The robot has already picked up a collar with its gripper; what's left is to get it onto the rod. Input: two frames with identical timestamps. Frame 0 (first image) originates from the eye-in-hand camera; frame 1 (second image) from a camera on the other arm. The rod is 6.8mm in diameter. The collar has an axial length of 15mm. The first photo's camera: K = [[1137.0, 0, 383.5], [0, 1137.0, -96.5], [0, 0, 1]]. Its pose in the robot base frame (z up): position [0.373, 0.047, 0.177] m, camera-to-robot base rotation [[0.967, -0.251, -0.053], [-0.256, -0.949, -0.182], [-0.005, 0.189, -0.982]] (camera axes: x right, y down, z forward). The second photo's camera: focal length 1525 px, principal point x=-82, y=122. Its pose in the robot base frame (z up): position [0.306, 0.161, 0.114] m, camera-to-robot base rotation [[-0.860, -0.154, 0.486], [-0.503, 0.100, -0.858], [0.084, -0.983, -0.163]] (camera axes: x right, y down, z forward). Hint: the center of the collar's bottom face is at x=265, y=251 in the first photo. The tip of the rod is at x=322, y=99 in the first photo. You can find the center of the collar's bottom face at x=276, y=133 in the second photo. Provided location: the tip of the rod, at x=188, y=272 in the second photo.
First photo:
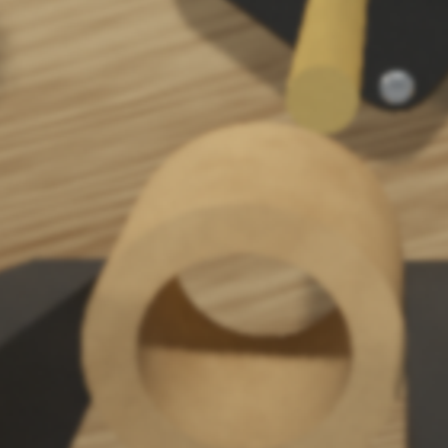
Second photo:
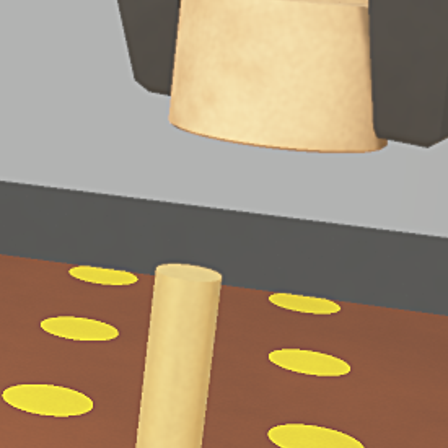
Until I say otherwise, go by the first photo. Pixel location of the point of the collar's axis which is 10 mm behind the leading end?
x=251, y=317
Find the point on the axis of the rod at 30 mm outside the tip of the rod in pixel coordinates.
x=296, y=257
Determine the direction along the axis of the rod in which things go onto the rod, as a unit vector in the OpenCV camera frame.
[0.01, -0.19, 0.98]
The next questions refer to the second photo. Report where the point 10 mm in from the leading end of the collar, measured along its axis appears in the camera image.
x=287, y=38
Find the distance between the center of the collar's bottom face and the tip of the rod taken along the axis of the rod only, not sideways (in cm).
1.52 cm
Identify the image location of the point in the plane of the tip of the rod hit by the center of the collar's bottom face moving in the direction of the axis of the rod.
x=258, y=272
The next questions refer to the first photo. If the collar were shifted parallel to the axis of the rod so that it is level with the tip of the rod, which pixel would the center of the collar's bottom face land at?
x=282, y=173
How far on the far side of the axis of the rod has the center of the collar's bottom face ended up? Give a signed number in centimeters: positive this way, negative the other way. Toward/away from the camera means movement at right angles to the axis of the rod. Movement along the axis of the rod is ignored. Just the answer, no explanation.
0.80
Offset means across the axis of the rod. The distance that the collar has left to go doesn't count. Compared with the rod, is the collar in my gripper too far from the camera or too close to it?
It's too far from the camera.
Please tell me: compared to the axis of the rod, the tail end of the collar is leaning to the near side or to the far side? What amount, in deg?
0°
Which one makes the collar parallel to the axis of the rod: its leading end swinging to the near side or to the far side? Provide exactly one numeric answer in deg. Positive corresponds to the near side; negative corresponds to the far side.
0
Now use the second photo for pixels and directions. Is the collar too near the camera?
No
